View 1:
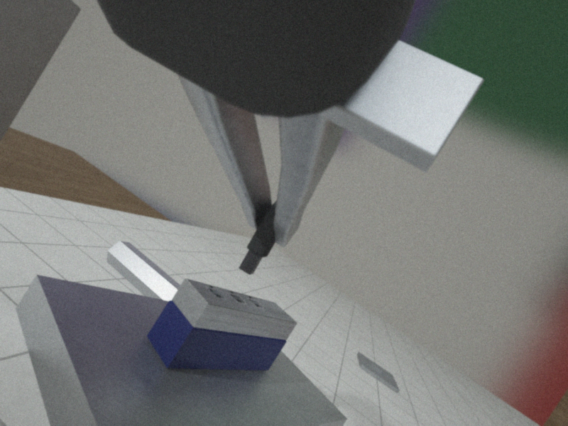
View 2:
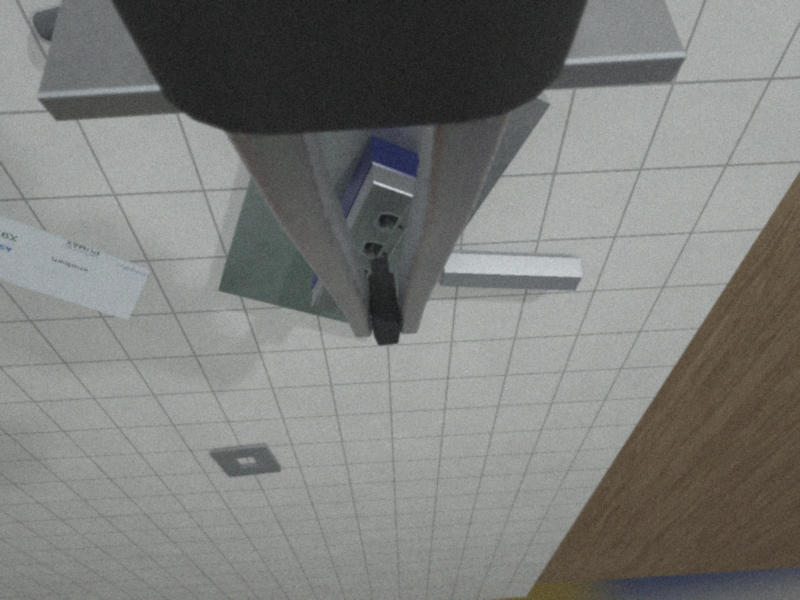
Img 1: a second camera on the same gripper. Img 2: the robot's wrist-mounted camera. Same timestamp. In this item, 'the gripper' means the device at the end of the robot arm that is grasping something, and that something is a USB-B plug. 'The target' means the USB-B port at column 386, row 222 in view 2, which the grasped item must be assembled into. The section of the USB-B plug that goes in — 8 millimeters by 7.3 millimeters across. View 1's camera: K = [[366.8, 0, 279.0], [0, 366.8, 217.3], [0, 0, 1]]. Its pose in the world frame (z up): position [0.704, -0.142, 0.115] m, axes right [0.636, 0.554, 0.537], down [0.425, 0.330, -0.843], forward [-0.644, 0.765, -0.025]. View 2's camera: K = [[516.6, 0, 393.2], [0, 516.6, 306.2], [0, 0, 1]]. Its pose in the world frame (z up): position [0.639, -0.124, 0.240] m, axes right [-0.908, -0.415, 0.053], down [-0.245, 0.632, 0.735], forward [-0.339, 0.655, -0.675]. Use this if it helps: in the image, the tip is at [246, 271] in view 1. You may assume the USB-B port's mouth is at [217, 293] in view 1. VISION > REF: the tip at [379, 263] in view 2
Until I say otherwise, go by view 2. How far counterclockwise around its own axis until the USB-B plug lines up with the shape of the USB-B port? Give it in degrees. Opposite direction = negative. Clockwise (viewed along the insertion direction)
-27

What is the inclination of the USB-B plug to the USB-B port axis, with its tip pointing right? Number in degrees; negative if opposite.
-2

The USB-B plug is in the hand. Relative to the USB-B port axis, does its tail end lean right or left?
Right
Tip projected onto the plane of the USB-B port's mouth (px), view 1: [229, 296]
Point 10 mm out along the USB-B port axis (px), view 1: [227, 278]

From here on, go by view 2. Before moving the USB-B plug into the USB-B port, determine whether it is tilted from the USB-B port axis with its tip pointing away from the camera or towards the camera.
Away

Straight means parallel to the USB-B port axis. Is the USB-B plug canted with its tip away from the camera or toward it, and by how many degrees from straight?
Tip away from the camera, 2°
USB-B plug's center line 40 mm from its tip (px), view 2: [387, 332]
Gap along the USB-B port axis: 17 mm
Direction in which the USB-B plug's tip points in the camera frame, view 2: [-0.09, -0.71, 0.70]
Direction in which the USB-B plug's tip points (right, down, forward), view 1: [-0.50, 0.87, 0.05]
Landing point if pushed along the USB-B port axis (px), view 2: [378, 238]

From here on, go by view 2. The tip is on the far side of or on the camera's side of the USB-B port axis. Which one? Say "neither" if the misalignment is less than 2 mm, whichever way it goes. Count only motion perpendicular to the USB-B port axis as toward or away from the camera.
Far side

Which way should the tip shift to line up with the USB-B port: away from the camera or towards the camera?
Towards

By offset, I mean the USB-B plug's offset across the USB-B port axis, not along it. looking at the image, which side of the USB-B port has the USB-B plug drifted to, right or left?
left

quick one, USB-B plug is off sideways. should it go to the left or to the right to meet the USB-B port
to the right
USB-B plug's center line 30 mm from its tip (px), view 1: [272, 224]

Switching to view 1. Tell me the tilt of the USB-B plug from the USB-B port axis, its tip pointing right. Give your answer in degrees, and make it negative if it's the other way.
3

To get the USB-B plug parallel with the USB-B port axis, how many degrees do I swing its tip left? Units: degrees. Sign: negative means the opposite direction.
3
